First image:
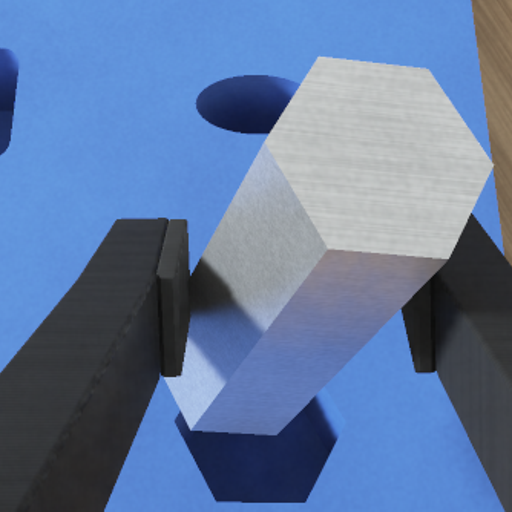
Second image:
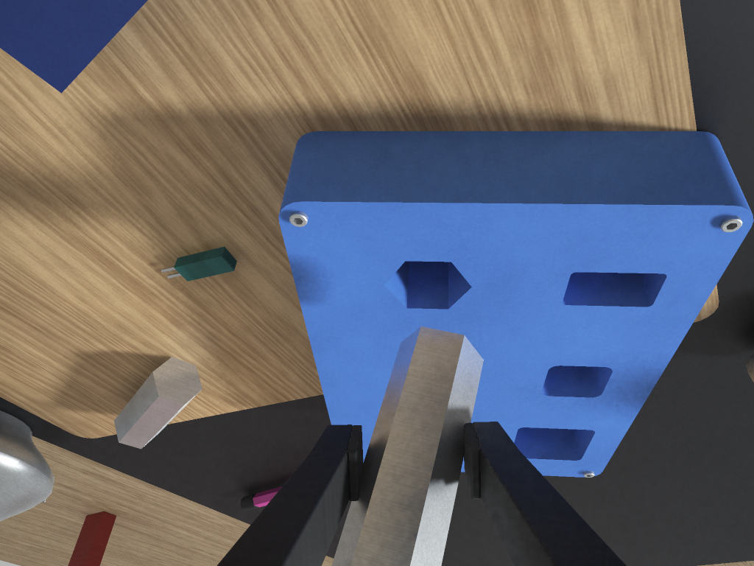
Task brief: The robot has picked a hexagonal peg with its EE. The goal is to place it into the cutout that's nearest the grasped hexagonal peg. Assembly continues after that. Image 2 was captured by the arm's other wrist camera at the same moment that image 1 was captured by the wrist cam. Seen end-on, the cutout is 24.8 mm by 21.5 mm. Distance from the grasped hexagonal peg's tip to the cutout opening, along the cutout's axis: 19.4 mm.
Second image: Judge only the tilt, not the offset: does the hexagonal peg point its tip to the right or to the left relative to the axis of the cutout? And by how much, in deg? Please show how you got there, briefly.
Tip at [441, 351]
50 mm back along its center line: [392, 540]
If it were straight, that would be at [440, 548]
The difference has a component of 48.4 px to the left
At about 4.61 px/mm, that's 48.4 / 4.61 = 10.5 mm
Its tail end leans asin(10.5 / 50) = 12° that way, so its tip points to the right
Final answer: Right, 12°
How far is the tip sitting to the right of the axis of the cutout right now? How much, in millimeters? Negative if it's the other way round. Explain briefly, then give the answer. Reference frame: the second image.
Tip at [441, 351], cutout at [427, 286]
Gap along the axis ≈ 19.4 mm
Pushed straight in, it lands at [441, 294]
Its miss has a component of 14.1 px to the right
Scale that way ≈ 3.5 px/mm
Offset = 14.1 / 3.5 = 4.0 mm
Final answer: 4.0
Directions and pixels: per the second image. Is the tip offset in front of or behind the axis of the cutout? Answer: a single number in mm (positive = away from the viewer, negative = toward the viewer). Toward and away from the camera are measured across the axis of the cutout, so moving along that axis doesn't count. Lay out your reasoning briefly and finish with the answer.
The second image: tip at [441, 351], cutout at [427, 286]
The first image: tip at [233, 355], cutout at [260, 421]
Let g be the gap along the axis, d the offset away from the second image's camera, and s the offset to the right in the second image
s ≈ 4.0 mm
In the second image it looks 17.3 mm out along the axis: 0.78 g + 0.62 d - 0.01 s = 17.3
In the first image it looks 7.7 mm out along the axis: 0.25 g + 0.96 d - 0.13 s = 7.7
Solving: g = 19.5 mm, d = 3.5 mm
Final answer: 3.5
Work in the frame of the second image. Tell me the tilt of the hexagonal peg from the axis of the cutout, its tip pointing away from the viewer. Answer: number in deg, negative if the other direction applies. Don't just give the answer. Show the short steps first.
If it were straight, the hexagonal peg would be seen about 58° from end-on
It's seen about 58° from end-on
Its tail end leans 58 - 58 = 0°
Final answer: 0
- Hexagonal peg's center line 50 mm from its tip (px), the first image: [342, 206]
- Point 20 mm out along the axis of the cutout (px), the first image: [264, 381]
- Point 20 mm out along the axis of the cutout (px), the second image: [426, 345]
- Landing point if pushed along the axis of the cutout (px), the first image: [232, 396]
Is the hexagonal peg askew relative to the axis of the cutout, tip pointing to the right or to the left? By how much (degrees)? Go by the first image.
Left, 12°
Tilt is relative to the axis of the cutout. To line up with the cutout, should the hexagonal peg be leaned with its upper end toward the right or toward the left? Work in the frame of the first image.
Its upper end should be leaned toward the left.
